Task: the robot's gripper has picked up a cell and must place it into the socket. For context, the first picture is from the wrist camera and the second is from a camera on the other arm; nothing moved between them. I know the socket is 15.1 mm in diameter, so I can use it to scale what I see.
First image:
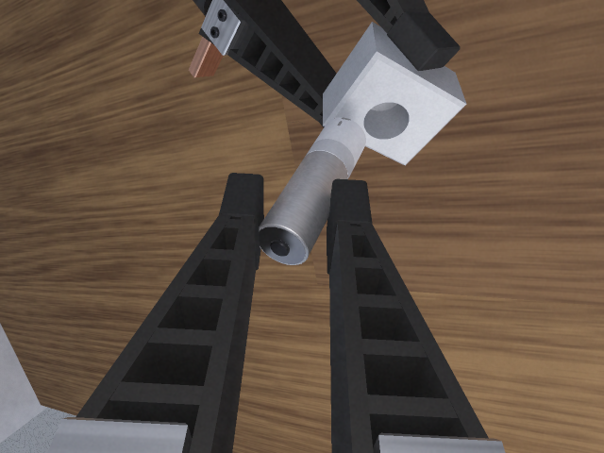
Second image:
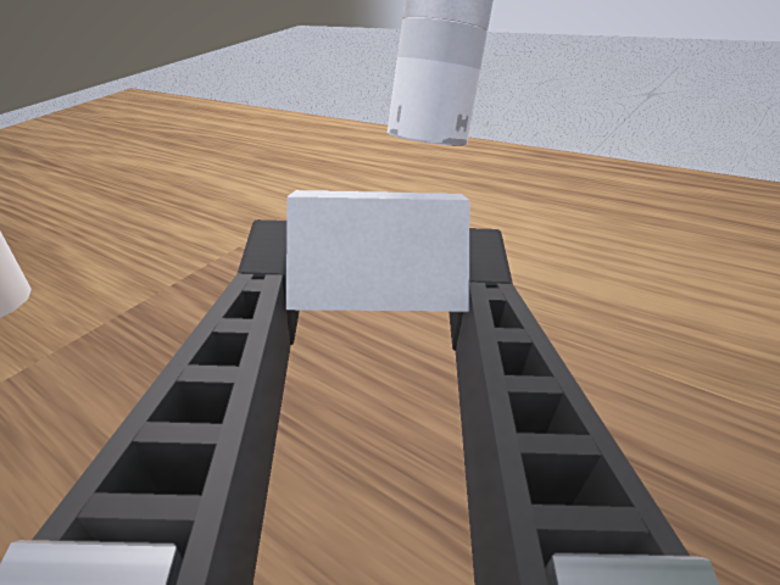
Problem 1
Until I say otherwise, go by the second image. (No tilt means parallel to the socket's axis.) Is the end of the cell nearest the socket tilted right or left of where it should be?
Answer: left
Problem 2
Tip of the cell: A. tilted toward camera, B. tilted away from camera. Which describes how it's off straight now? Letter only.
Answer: B
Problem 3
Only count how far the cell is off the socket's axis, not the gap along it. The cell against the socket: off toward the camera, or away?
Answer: toward the camera
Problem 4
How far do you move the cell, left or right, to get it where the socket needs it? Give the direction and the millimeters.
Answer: 7.0 mm left
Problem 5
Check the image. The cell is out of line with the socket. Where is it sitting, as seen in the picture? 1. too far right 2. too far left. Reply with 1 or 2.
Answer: 1
